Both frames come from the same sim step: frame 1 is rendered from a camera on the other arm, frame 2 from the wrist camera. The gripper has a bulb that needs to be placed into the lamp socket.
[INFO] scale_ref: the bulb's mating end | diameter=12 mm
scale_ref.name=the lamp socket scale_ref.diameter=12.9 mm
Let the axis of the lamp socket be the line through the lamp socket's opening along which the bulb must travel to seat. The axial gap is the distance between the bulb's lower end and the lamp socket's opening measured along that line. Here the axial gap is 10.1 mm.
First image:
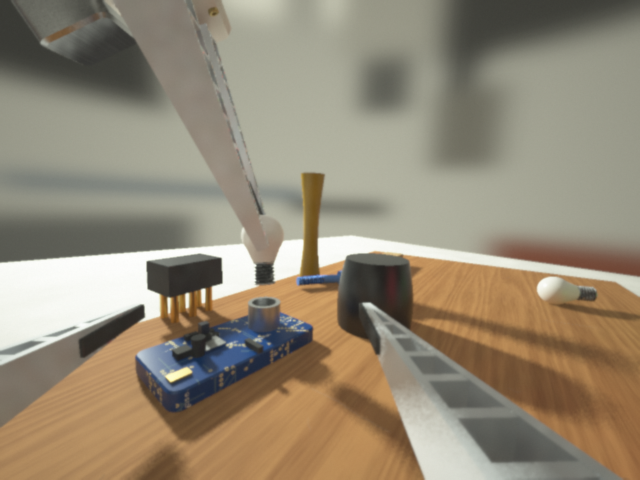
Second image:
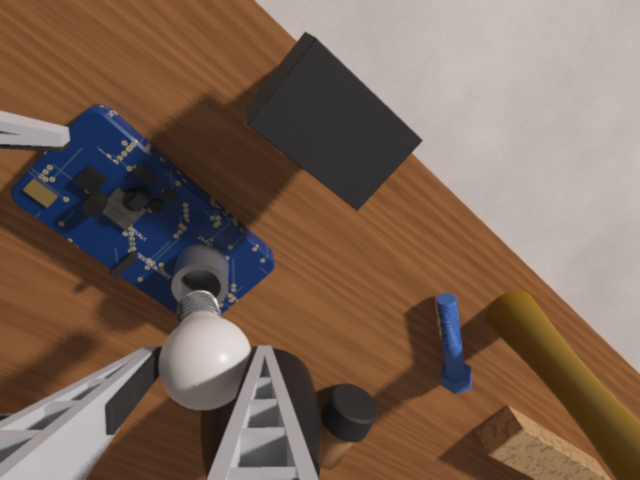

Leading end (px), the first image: (264, 283)
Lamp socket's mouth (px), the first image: (264, 302)
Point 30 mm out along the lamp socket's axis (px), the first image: (264, 247)
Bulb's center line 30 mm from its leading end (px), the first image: (262, 228)
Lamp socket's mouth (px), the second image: (200, 287)
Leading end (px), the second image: (197, 306)
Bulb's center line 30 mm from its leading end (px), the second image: (208, 373)
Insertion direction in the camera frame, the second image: [-0.16, -0.47, 0.87]
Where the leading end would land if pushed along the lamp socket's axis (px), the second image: (199, 287)
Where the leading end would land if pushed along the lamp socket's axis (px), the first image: (264, 302)

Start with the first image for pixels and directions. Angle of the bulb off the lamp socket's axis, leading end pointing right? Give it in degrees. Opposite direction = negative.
2.5

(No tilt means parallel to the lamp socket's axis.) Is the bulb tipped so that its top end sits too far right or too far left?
left

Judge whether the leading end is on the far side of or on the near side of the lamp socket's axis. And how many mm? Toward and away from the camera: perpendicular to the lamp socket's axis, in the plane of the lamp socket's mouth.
Near side, 0.1 mm

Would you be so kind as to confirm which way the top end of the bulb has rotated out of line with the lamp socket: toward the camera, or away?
Away

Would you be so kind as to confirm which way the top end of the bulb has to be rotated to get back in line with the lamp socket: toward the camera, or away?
Toward

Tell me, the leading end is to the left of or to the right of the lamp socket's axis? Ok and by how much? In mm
Right, 0.1 mm
